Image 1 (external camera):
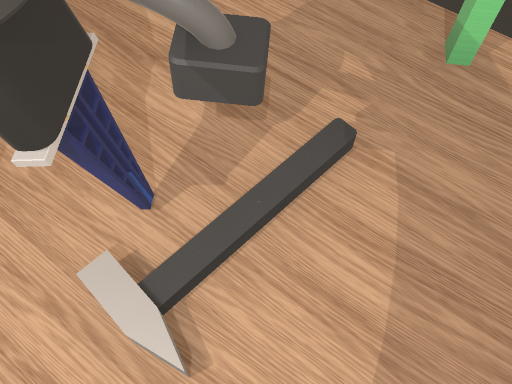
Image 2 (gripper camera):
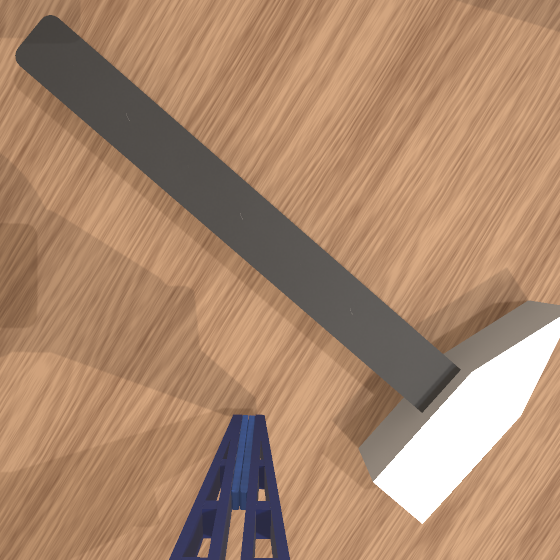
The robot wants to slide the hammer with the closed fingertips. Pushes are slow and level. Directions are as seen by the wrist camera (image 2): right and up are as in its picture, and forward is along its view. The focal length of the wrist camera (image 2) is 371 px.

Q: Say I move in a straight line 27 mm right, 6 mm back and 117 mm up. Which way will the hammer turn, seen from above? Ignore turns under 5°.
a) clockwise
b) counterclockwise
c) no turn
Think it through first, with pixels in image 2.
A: The push goes from [249, 422] to [317, 126].
In image 2, it goes mostly up.
The center of mass is at [426, 389]. Projected to the push's height, it's at [422, 385].
The push's line passes left of the center of mass.
Pushing up, left of the center of mass, turns it clockwise.
Answer: a
